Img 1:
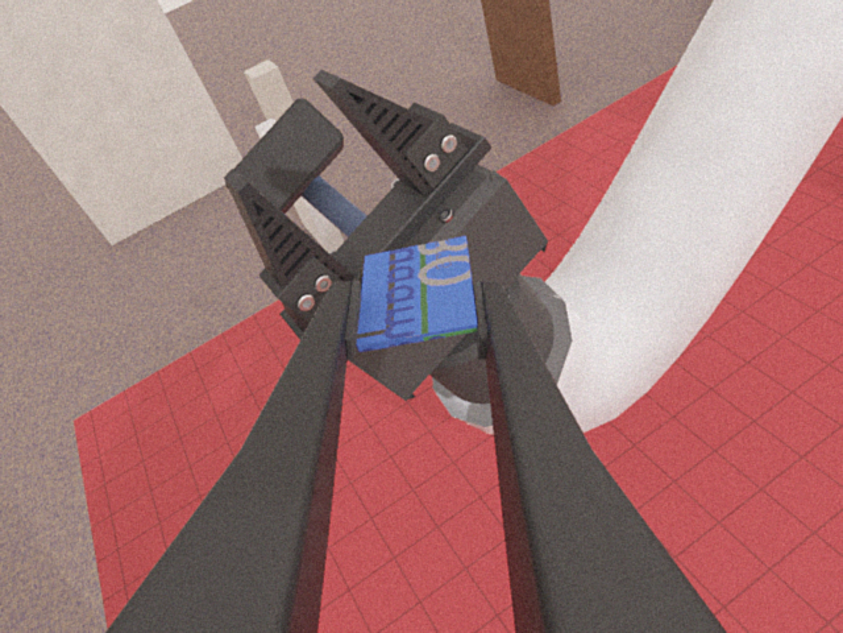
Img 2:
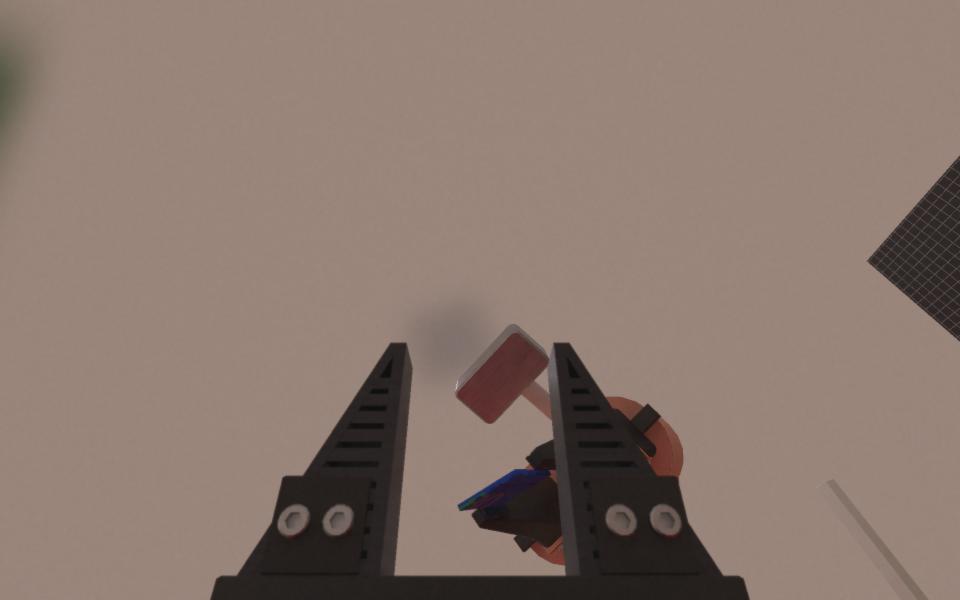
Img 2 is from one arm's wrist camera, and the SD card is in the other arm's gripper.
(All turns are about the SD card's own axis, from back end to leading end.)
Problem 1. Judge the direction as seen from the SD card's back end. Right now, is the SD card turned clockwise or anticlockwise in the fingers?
anticlockwise
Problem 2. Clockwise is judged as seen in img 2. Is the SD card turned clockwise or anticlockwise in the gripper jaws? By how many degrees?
clockwise, 13°
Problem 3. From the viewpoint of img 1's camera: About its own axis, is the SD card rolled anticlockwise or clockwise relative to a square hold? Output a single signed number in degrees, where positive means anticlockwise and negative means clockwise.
+13
